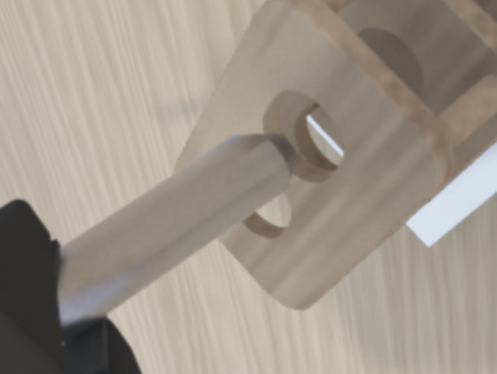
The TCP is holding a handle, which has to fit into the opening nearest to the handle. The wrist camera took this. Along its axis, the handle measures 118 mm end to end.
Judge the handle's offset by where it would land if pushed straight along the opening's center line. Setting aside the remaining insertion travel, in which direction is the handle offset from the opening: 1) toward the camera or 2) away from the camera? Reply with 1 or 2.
1

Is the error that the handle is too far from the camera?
No

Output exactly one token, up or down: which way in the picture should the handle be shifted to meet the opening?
down

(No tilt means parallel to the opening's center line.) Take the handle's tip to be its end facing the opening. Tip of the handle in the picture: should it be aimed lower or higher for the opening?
higher

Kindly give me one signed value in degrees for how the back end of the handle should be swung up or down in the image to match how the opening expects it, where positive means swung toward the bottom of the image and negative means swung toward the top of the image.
+4°

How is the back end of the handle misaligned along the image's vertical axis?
Tilted up

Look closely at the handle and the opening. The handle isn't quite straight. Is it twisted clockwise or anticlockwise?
clockwise

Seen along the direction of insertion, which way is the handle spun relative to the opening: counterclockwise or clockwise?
It's spun clockwise.
